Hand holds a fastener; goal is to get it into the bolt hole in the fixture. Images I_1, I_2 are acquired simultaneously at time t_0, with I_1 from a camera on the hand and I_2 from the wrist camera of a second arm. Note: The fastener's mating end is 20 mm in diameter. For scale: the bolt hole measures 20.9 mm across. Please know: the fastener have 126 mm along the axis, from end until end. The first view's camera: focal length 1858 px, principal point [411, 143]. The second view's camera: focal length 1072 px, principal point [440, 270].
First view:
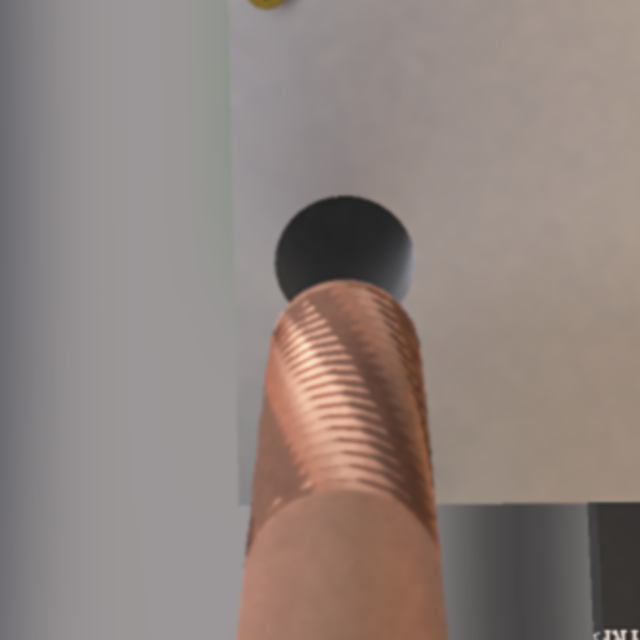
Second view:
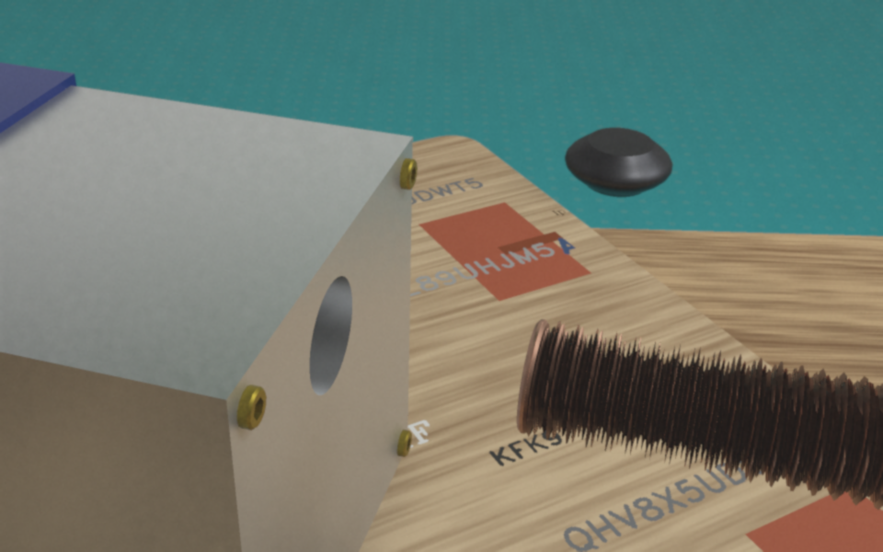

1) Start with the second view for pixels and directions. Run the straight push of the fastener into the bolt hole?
Yes. It's lined up and straight, so push it straight in.
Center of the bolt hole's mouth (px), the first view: [345, 263]
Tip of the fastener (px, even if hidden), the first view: [344, 348]
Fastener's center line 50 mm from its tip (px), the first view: [343, 520]
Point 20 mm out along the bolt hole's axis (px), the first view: [344, 308]
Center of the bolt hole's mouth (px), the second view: [331, 335]
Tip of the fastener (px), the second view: [528, 375]
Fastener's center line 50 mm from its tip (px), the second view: [843, 437]
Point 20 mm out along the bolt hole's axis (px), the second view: [443, 357]
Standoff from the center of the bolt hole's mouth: 34.8 mm
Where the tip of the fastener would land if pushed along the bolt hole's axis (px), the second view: [331, 336]
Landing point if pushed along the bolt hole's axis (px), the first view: [345, 265]
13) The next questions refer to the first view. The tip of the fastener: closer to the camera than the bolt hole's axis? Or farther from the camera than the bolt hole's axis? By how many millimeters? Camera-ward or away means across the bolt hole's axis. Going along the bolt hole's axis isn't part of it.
Farther, 0.3 mm
